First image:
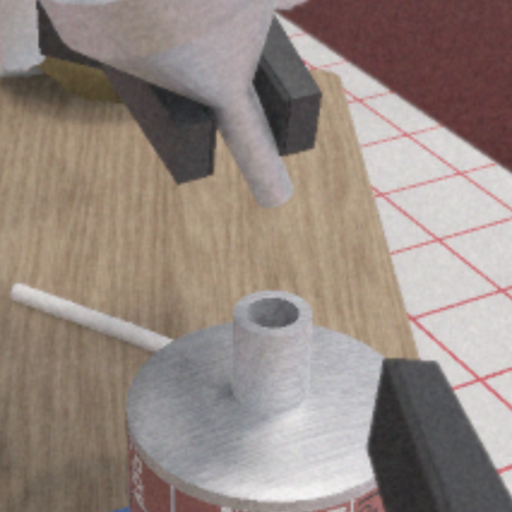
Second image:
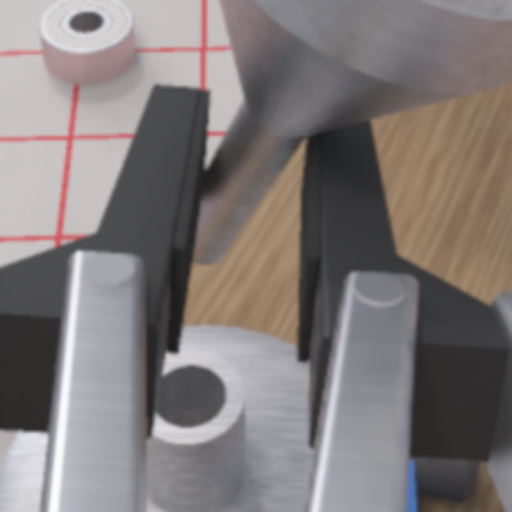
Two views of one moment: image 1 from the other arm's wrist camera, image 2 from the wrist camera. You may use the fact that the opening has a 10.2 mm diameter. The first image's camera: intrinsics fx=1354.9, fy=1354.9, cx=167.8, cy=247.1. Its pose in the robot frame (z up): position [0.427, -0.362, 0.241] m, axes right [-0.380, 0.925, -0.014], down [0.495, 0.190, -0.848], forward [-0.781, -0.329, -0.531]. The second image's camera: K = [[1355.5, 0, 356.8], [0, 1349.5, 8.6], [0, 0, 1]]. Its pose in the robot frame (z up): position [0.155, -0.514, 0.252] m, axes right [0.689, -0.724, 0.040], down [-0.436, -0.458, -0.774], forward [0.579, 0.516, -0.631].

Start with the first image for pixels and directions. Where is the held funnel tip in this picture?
(274, 194)

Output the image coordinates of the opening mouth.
(273, 312)

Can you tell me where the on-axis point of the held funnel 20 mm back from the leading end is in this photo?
(236, 110)

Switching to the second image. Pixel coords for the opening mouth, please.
(189, 395)

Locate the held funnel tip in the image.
(199, 243)

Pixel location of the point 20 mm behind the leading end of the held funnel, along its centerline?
(263, 137)

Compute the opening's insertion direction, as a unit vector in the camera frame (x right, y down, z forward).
[-0.04, 0.77, 0.63]

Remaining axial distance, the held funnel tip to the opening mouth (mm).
28 mm

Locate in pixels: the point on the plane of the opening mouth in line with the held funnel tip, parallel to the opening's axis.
(205, 376)

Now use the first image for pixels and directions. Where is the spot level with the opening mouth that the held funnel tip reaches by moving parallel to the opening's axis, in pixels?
(270, 323)

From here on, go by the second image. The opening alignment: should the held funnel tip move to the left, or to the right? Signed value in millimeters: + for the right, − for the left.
-2

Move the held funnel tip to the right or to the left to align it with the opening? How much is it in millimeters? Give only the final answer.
2 mm left

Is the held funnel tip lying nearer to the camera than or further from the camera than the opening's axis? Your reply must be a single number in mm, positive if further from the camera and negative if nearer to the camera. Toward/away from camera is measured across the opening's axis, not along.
3

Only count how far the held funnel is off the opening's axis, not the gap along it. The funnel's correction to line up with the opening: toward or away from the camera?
Toward

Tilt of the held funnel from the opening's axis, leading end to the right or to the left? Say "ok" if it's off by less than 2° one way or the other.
left

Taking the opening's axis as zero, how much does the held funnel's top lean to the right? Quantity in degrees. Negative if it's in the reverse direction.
24
